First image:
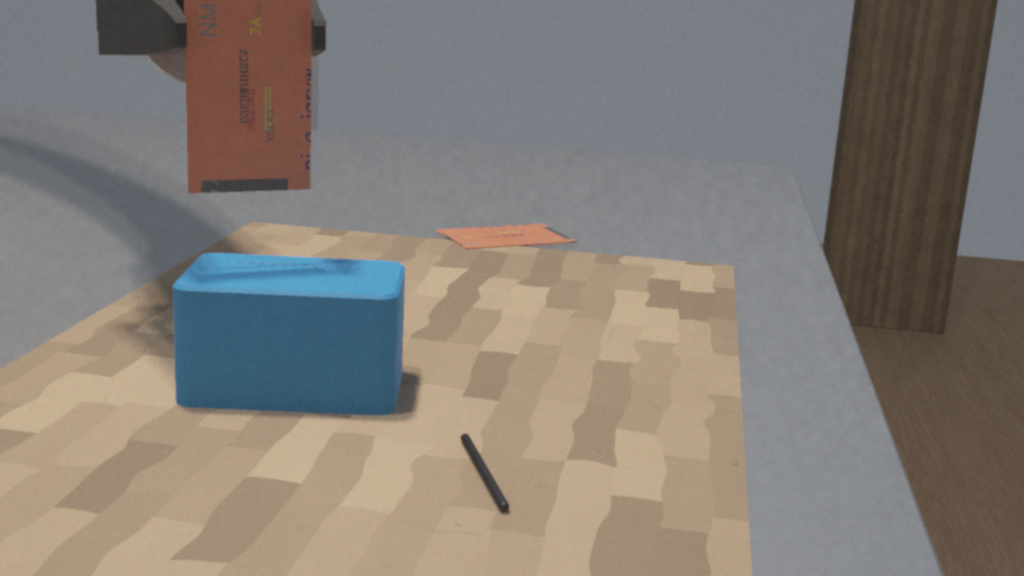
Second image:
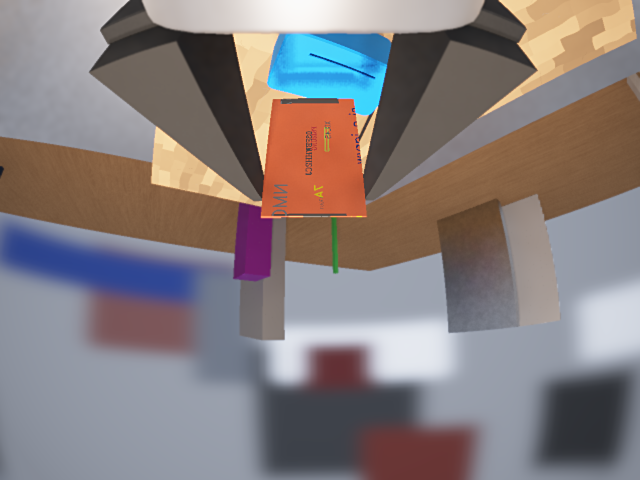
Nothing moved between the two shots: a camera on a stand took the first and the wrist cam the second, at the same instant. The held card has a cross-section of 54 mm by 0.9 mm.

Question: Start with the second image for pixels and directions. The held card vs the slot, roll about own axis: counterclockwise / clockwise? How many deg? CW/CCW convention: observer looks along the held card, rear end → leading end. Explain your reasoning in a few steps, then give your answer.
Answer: Across its leading end, its midline runs from (274, 99) to (351, 99)
Matched to the slot, that would run from (276, 88) to (347, 108)
So it's rolled about 23° counterclockwise
Answer: 23° counterclockwise

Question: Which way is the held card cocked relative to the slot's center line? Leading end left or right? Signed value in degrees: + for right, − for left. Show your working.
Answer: Leading end at (313, 98)
50 mm back along its center line: (313, 157)
If it were straight, that would be at (313, 157)
The difference has a component of 0.0 px right
At about 1.78 px/mm, that's 0.0 / 1.78 = 0.0 mm
Its rear end leans asin(0.0 / 50) = 0° that way
Answer: 0

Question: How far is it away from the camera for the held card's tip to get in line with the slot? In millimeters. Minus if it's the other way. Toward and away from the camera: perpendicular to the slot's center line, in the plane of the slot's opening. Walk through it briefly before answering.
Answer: The second image: leading end at (313, 98), slot at (344, 66)
The first image: leading end at (250, 191), slot at (299, 264)
Let g be the gap along the axis, d the offset away from the second image's camera, and s the offset to the right in the second image
s ≈ -23.1 mm
In the second image it looks 19.4 mm out along the axis: 0.59 g + 0.81 d + 0.08 s = 19.4
In the first image it looks 32.4 mm out along the axis: 0.96 g - 0.25 d + 0.09 s = 32.4
Solving: g = 35.9 mm, d = 0.1 mm
Answer: -0.1

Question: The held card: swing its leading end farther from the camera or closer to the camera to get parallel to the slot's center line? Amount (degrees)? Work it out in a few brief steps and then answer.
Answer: Leading end at (313, 98)
50 mm back along its center line: (313, 157)
If it were straight, that would be at (313, 157)
The difference has a component of 0.0 px closer to the camera
At about 1.01 px/mm, that's 0.0 / 1.01 = 0.0 mm
Its rear end leans asin(0.0 / 50) = 0° that way
Answer: 0°
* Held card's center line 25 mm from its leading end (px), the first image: (250, 135)
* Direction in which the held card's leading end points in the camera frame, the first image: [-0.05, 0.96, 0.28]
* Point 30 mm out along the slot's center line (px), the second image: (347, 90)
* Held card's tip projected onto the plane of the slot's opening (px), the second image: (313, 68)
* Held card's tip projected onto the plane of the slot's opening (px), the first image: (251, 269)
